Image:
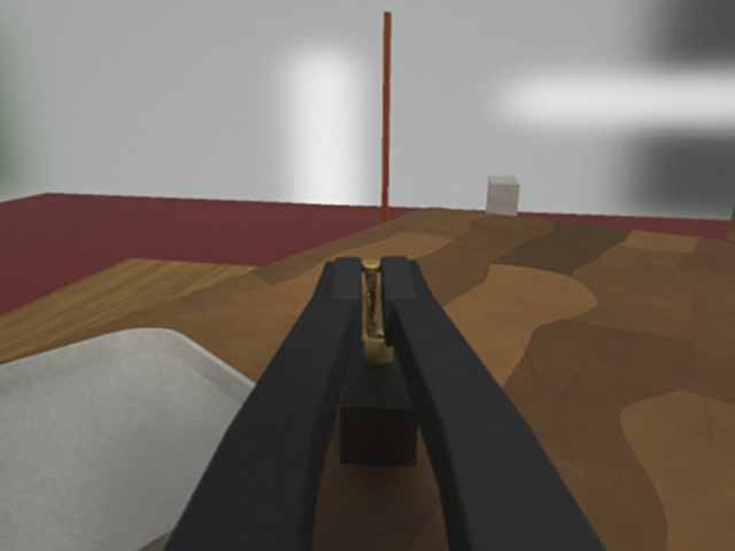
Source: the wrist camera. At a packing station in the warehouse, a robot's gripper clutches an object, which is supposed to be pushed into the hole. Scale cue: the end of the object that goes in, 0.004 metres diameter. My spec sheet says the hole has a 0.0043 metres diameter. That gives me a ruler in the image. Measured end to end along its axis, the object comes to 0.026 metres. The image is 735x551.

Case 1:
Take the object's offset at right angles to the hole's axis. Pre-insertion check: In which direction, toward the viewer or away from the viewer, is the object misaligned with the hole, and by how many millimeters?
Toward the viewer, 15.1 mm

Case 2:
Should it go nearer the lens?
No

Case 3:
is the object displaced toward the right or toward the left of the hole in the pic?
toward the left

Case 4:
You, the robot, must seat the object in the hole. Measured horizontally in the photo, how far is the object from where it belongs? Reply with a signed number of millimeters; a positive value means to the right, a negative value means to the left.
-2.5 mm

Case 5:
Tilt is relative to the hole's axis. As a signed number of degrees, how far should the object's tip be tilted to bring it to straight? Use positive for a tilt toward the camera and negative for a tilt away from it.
+5°
